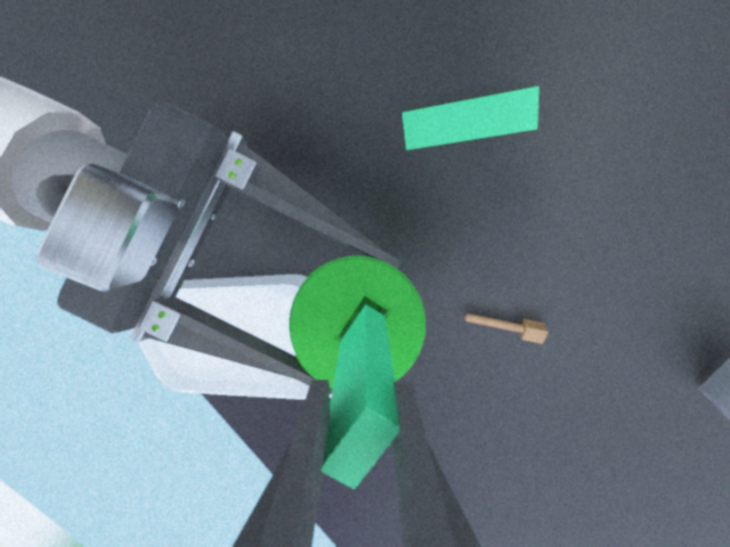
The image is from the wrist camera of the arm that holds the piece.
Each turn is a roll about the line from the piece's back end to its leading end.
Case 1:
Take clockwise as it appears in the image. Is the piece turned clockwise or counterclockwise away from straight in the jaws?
clockwise

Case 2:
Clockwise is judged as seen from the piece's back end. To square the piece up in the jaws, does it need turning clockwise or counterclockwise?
counterclockwise

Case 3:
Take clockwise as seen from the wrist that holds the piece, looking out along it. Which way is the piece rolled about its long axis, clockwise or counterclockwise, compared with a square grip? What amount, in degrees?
clockwise, 32°
